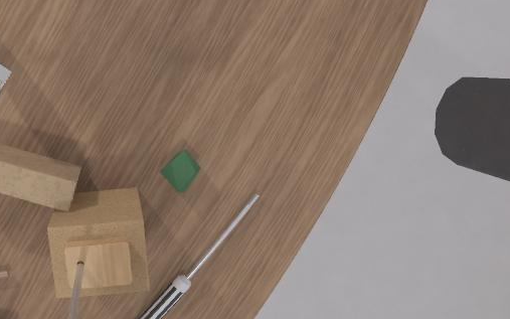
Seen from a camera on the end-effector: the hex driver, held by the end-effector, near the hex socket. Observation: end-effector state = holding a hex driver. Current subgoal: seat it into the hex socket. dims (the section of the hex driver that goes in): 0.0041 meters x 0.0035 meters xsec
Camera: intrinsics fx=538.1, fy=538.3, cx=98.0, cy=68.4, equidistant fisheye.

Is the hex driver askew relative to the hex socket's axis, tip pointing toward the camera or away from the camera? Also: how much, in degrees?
0.0°
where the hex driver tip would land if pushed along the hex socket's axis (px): [80, 265]
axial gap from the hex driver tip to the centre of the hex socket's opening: 0.17 cm
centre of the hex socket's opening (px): [80, 264]
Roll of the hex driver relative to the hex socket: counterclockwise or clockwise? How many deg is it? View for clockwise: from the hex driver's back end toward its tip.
Unclear from this view: probably between 31.0° clockwise and 5.0° counterclockwise. A closer look or another angle would help.
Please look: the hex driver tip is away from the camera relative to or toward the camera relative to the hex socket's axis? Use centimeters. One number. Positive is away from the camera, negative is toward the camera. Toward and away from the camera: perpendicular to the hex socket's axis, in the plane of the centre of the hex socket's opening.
0.06
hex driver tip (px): [80, 266]
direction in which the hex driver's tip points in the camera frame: [0.03, -0.01, 1.00]
